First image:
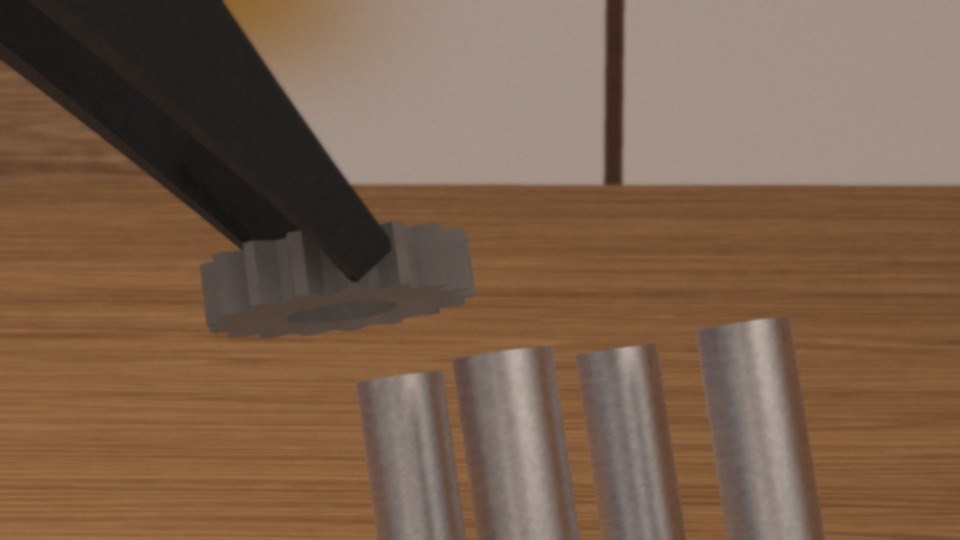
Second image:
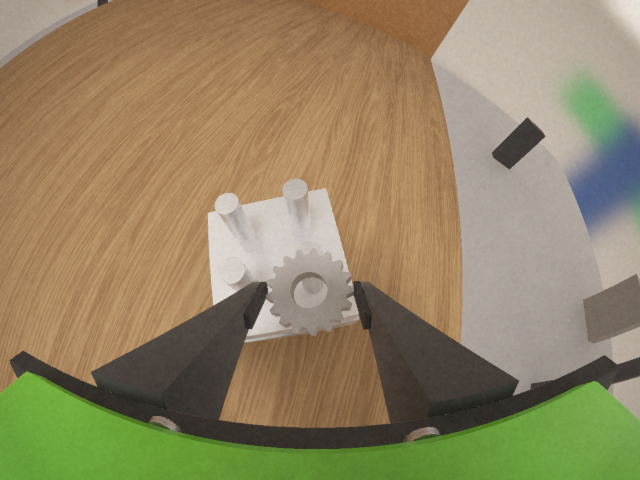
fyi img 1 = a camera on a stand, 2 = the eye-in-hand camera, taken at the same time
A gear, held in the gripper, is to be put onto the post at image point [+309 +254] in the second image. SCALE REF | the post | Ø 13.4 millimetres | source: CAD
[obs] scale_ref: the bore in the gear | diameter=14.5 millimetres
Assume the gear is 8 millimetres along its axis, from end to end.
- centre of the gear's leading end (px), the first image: [342, 312]
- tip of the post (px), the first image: [502, 353]
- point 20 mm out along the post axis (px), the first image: [481, 203]
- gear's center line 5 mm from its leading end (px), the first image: [337, 274]
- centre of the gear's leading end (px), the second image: [311, 294]
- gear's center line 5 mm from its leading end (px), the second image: [309, 291]
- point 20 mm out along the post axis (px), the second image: [306, 236]
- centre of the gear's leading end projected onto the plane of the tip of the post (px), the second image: [311, 297]
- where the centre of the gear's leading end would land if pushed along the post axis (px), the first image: [350, 372]

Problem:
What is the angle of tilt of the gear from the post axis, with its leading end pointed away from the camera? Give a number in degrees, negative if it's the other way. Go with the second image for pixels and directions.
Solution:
-2

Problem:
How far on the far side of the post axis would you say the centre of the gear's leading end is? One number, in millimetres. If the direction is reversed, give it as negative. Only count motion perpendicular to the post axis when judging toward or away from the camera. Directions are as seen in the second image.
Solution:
-20.5
